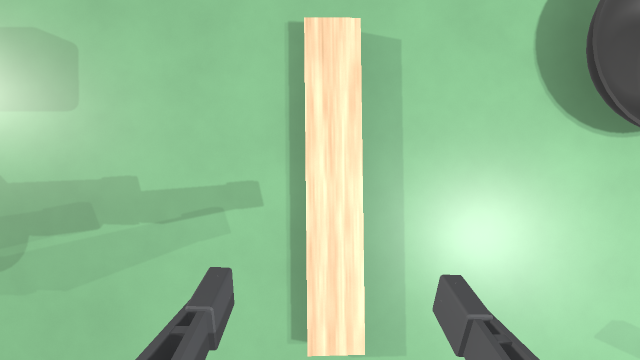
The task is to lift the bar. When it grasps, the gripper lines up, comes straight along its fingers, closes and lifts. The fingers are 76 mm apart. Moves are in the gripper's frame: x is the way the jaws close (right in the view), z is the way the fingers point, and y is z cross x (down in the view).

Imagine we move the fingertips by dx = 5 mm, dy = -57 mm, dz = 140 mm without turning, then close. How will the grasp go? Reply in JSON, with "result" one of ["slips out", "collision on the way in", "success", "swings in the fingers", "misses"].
{"result": "success"}

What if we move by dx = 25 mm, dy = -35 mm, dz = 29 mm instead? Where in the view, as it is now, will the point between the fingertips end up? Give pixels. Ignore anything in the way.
(393, 179)

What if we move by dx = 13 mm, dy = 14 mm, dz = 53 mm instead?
(350, 245)

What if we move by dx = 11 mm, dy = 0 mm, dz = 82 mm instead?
(344, 202)

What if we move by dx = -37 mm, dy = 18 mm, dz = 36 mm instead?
(259, 265)

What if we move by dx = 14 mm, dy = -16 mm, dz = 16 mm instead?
(368, 231)

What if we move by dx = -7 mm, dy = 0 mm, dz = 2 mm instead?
(317, 285)

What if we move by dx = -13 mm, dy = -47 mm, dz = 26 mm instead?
(308, 150)

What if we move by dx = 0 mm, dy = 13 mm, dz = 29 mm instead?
(330, 268)
